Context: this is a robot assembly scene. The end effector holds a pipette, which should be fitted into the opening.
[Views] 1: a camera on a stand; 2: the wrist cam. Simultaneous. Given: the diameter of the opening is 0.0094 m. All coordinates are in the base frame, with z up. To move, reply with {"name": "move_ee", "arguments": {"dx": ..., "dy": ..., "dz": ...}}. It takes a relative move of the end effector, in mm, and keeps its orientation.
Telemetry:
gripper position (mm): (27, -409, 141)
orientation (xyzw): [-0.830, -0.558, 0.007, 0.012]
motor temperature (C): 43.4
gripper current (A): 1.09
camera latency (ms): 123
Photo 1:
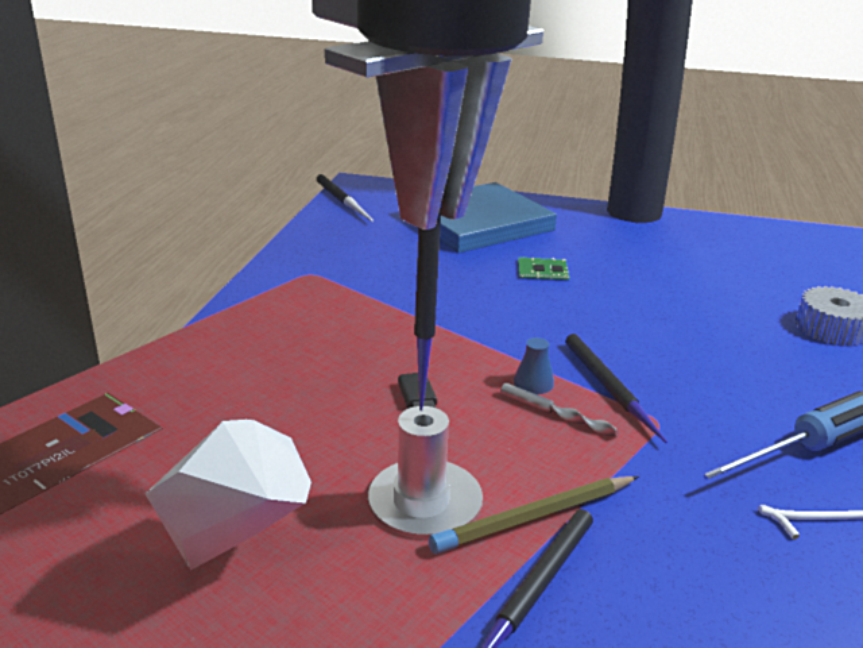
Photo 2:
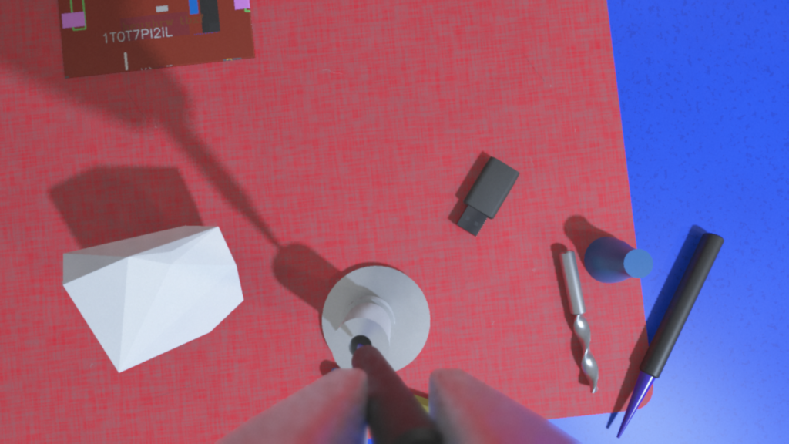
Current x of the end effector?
27
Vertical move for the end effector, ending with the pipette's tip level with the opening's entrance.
{"name": "move_ee", "arguments": {"dx": 0, "dy": 0, "dz": -5}}
